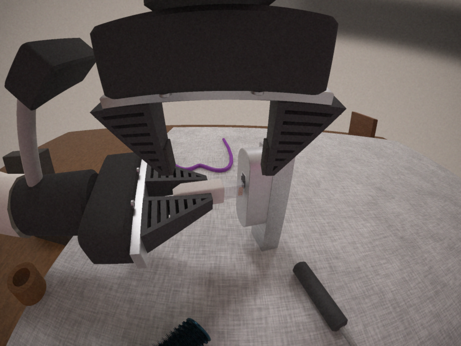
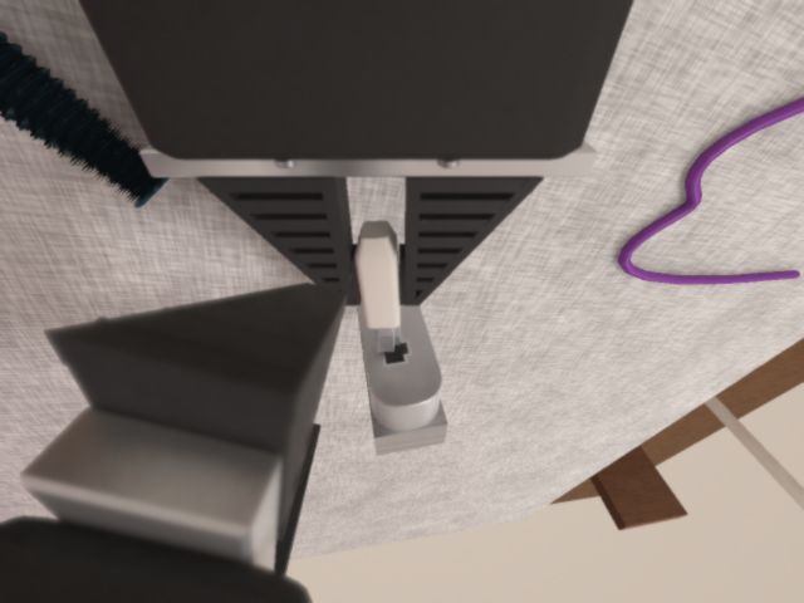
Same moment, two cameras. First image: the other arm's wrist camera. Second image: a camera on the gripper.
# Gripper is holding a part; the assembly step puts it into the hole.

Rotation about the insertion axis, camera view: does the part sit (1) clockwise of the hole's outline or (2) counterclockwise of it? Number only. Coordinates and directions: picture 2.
1

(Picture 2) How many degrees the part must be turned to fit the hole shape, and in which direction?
11° counterclockwise

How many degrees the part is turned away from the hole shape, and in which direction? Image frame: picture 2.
11° clockwise

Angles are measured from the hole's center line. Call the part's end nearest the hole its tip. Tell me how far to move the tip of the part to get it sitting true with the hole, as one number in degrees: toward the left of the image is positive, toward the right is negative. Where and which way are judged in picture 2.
2°

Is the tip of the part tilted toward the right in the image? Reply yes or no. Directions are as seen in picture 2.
yes

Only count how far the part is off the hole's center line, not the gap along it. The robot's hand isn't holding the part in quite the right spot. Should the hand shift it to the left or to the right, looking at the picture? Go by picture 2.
It should shift it to the right.

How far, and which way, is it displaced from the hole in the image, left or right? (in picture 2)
2 mm left

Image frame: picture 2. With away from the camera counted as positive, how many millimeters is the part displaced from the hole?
4 mm

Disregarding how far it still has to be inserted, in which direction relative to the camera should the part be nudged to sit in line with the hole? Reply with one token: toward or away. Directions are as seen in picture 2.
toward
